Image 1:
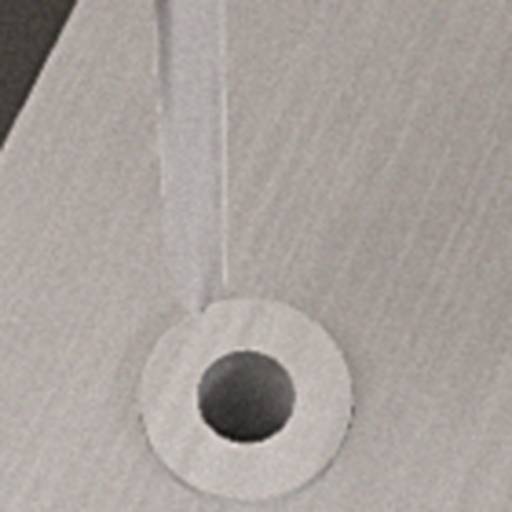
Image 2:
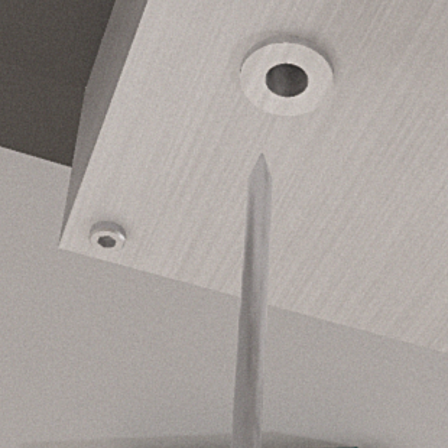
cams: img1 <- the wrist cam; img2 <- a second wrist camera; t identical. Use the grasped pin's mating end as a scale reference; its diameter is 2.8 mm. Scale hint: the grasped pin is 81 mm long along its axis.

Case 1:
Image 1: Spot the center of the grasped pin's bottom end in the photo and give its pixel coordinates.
(196, 311)

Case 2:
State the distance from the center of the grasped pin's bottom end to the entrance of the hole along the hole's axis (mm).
11.9

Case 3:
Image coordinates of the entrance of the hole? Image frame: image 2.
(286, 80)

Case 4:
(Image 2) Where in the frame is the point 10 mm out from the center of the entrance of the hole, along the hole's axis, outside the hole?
(284, 141)

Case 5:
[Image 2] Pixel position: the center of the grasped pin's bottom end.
(261, 154)

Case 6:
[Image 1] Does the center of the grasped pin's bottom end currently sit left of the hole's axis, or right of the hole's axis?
left

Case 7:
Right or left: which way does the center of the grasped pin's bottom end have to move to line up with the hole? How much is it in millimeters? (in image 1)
2.4 mm right

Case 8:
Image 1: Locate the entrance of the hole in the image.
(246, 396)

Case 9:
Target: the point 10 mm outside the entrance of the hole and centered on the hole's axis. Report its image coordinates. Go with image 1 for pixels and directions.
(247, 324)

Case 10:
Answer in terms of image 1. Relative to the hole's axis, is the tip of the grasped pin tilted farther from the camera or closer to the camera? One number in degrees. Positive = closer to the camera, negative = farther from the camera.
0.0

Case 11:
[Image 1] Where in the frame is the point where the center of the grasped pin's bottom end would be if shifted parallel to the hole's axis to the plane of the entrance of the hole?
(198, 398)

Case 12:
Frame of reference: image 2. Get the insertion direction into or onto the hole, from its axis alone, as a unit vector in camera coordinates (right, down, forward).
[0.00, -0.83, 0.56]

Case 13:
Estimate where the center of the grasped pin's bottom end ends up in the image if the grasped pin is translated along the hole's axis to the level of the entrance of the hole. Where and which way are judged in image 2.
(265, 80)

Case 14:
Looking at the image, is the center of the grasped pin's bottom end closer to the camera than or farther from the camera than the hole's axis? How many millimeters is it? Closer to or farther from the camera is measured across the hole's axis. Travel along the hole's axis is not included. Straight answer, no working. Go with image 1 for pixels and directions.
0.1 mm closer
